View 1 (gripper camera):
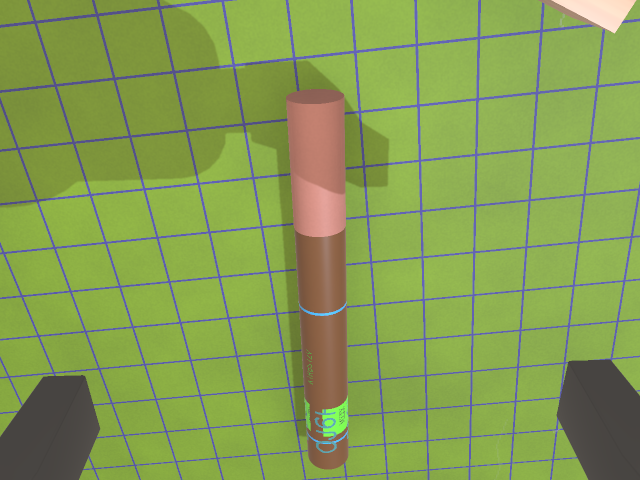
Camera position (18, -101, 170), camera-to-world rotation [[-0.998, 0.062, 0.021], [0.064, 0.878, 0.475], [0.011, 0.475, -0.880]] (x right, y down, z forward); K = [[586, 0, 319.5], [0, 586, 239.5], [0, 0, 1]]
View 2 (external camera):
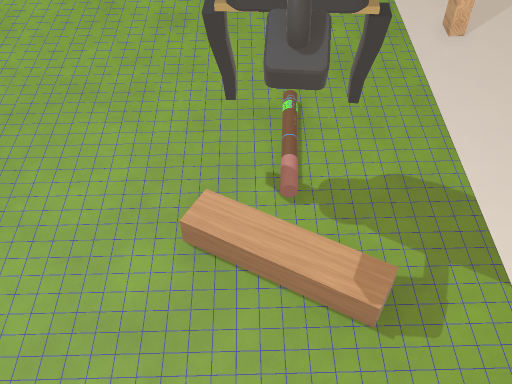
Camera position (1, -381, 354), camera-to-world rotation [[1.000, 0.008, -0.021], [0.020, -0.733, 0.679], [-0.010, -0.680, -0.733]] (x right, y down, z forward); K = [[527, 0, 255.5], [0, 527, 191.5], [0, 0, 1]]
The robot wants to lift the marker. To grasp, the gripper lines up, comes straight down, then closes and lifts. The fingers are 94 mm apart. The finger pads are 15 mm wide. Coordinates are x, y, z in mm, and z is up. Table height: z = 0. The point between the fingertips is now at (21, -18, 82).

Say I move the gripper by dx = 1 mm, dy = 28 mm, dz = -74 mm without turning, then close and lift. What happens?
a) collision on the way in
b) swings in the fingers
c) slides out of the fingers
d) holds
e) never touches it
d
